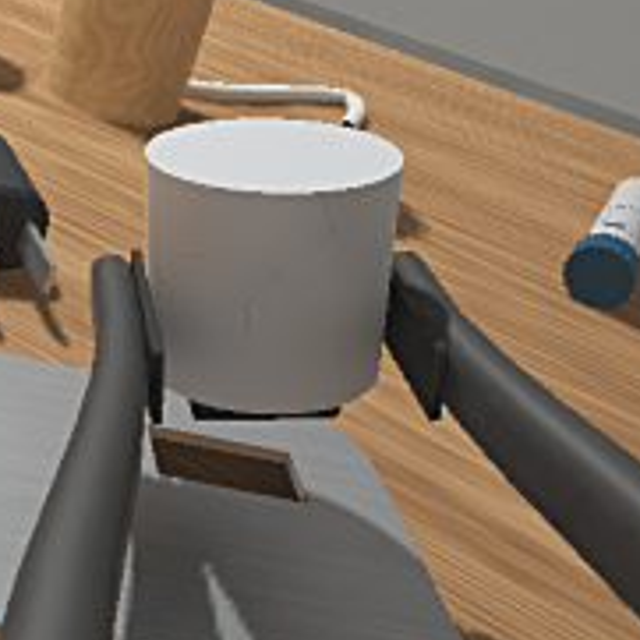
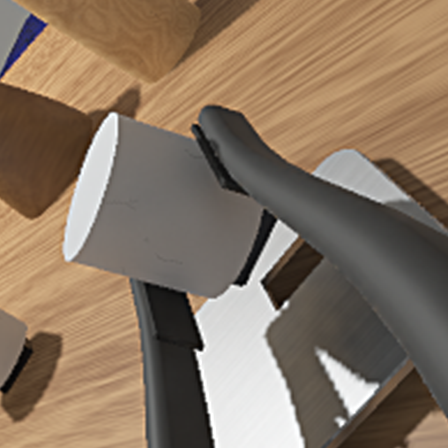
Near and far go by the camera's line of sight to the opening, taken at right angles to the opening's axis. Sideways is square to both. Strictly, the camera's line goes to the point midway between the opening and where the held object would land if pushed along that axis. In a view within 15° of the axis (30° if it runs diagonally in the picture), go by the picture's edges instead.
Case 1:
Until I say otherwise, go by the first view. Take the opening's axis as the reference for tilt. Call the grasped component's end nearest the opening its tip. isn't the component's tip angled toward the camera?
no

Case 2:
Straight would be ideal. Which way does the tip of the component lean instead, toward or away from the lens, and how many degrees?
Away from the lens, 6°

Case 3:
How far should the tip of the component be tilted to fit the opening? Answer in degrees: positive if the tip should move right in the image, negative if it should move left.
-14°

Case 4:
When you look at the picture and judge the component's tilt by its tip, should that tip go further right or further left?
The tip should go further left.

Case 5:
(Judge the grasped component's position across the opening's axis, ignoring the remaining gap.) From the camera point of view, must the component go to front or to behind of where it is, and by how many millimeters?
To behind, 3 mm

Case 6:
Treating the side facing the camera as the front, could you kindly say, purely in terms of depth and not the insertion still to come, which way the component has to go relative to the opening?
Toward the back

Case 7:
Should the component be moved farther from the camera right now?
Yes

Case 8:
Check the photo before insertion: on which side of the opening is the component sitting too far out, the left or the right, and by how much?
The right, 1 mm

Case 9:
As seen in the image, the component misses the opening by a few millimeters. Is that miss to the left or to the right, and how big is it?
To the right, 1 mm

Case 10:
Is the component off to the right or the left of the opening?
It's off to the right.
